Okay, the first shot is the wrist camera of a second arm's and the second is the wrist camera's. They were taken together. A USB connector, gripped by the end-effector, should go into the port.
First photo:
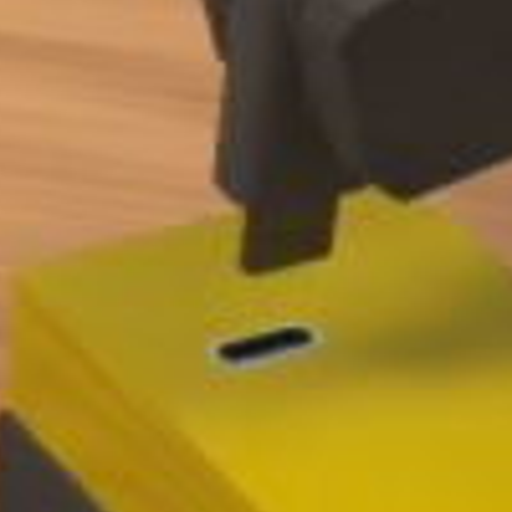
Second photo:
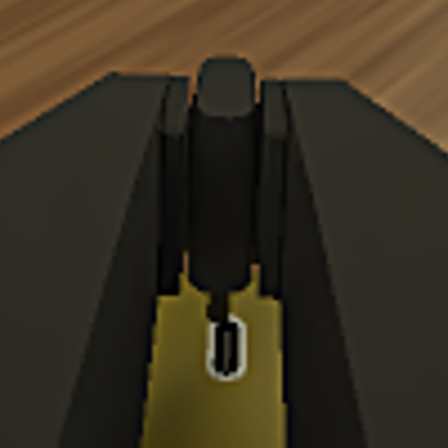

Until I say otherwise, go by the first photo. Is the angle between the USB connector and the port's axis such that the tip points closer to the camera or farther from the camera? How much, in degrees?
0°
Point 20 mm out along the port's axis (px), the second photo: [232, 222]
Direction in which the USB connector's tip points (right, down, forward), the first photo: [-0.02, 0.73, 0.68]
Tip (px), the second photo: [218, 298]
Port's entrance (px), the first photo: [265, 344]
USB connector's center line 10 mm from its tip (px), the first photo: [300, 146]
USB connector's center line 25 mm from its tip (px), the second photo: [224, 124]
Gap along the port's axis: 8.3 mm
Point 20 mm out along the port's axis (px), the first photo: [295, 119]
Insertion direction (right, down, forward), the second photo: [0.00, 0.88, 0.48]
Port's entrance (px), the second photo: [226, 347]
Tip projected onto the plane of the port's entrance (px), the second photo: [217, 347]
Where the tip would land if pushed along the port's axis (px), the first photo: [272, 351]
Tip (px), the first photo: [284, 261]
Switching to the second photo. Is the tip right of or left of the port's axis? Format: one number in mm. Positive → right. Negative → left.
-1.1
